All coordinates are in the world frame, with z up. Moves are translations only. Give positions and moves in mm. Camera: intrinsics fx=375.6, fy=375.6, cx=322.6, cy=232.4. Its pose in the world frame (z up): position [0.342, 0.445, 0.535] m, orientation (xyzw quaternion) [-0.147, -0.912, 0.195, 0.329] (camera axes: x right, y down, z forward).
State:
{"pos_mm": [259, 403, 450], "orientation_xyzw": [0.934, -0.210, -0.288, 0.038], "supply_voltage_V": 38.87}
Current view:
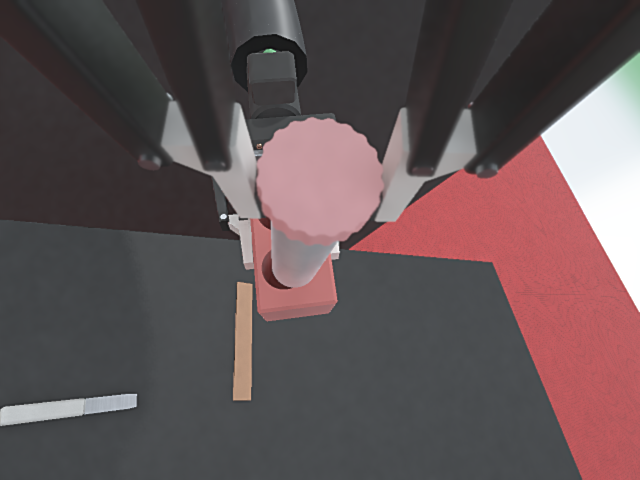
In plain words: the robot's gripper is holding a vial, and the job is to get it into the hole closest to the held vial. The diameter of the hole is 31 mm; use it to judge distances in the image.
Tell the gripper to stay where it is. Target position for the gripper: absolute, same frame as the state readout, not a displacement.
[259, 403, 450]
